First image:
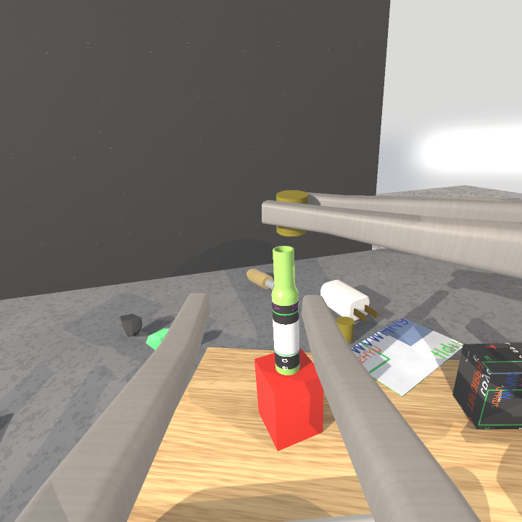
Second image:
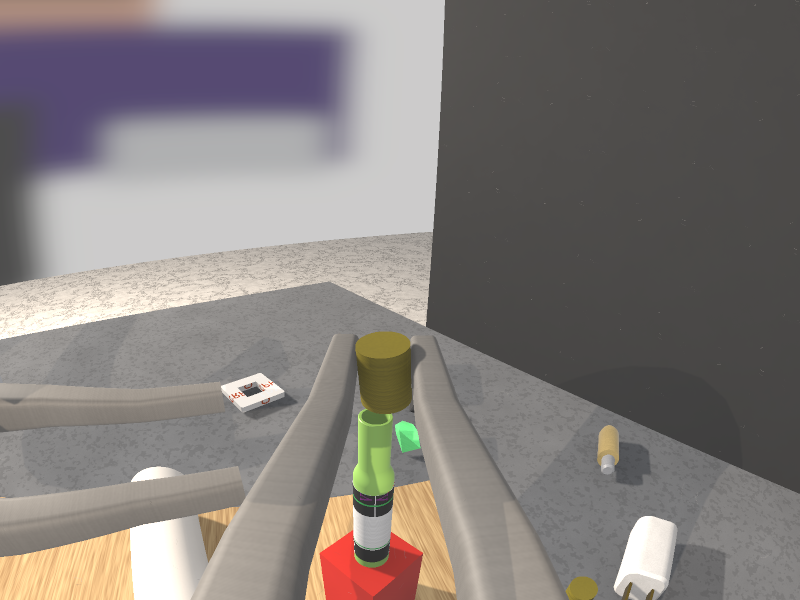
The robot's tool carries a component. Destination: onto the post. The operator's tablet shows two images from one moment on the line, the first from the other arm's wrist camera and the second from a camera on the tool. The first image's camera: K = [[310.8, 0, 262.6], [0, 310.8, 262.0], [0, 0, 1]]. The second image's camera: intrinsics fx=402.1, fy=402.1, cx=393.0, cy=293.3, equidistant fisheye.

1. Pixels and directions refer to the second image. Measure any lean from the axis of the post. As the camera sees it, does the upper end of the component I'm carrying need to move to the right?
Yes
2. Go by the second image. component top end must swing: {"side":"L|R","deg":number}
{"side":"R","deg":5}
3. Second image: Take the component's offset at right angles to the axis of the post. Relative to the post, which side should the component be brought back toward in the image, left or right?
Left
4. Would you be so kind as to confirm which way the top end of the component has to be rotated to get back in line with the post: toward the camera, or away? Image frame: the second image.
Away
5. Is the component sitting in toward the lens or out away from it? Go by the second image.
in
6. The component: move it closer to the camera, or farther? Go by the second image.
Farther
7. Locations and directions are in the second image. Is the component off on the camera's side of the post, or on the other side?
the camera's side
